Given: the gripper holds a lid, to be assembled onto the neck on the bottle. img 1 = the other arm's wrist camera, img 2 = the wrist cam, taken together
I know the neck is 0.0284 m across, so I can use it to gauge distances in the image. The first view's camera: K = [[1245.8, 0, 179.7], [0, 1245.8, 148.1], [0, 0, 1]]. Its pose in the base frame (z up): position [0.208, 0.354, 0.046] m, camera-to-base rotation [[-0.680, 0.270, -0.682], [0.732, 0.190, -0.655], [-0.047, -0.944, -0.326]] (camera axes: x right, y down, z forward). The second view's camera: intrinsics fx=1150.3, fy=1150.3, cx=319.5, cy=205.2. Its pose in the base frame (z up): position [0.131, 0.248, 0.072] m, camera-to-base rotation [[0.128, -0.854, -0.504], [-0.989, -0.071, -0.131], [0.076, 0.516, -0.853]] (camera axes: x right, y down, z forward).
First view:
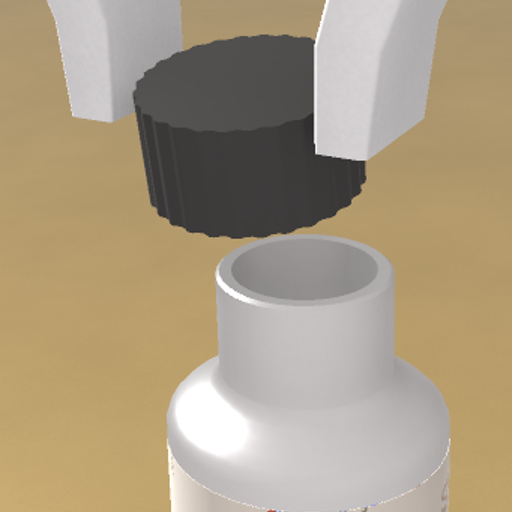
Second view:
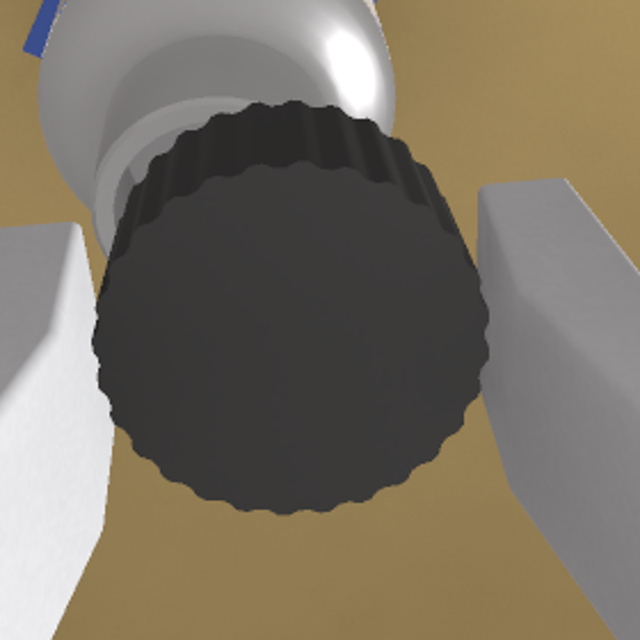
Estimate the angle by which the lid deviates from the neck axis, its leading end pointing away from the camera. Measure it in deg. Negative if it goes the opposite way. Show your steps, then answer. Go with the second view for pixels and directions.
Leading end at [286, 264]
10 mm back along its center line: [290, 310]
If it were straight, that would be at [292, 325]
The difference has a component of 14.6 px closer to the camera
At about 8.75 px/mm, that's 14.6 / 8.75 = 1.7 mm
Its rear end leans asin(1.7 / 10) = 10° that way, so its leading end points farther from the camera
So: 10

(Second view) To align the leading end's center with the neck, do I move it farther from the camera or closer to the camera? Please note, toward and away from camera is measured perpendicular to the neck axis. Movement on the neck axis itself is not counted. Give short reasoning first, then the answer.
The second view: leading end at [286, 264], neck at [219, 214]
The first view: leading end at [256, 180], neck at [304, 267]
Let g be the gap along the axis, d the offset away from the second view's camera, and s the offset to the right in the second view
s ≈ 6.8 mm
In the second view it looks 5.1 mm out along the axis: 0.52 g + 0.85 d - 0.04 s = 5.1
In the first view it looks 13.7 mm out along the axis: 0.91 g + 0.36 d + 0.21 s = 13.7
Solving: g = 14.5 mm, d = -2.5 mm
So: farther
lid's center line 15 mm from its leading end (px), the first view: [246, 94]
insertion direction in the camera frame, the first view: [0.05, 0.94, 0.33]
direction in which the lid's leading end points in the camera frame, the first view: [0.13, 0.88, 0.46]
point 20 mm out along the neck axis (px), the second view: [219, 322]
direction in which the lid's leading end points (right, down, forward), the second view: [-0.06, -0.37, 0.93]
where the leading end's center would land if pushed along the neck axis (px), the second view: [279, 191]
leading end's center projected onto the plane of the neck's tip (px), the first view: [259, 265]

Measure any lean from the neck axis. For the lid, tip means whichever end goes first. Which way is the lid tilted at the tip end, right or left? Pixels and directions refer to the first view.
Right

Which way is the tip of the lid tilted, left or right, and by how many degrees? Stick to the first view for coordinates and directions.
Right, 4 degrees
